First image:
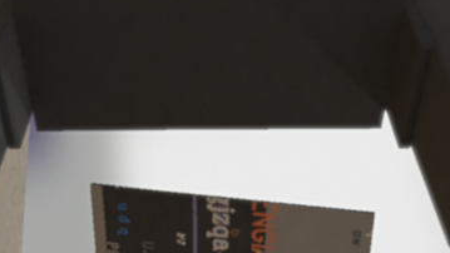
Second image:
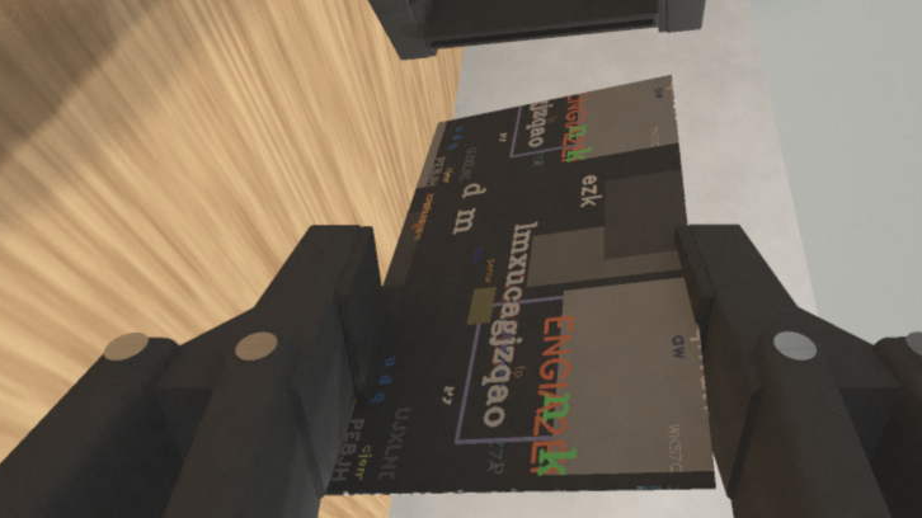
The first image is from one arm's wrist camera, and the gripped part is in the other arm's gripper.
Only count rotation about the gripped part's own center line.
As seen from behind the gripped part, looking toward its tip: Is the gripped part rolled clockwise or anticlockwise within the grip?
Anticlockwise
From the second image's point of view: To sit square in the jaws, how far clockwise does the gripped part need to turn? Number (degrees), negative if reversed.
17.7
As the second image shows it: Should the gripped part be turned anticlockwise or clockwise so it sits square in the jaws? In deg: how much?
Clockwise, 17.7°
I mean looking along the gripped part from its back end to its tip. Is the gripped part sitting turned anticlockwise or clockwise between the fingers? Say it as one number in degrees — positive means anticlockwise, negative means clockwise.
17.7
